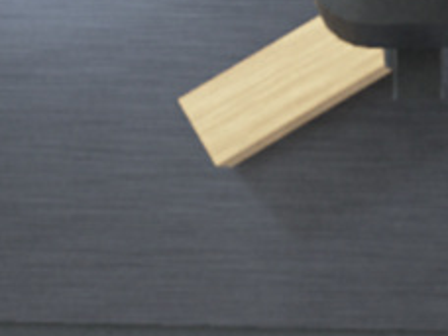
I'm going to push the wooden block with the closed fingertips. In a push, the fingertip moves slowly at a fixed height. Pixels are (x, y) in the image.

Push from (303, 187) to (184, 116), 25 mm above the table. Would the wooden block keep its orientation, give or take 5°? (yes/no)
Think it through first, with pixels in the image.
In the image, it goes mostly left.
The center of mass is at (294, 82). Projected to the push's height, it's at (291, 79).
The push's line passes below the center of mass.
Pushing left, below the center of mass, turns it clockwise.
Answer: no
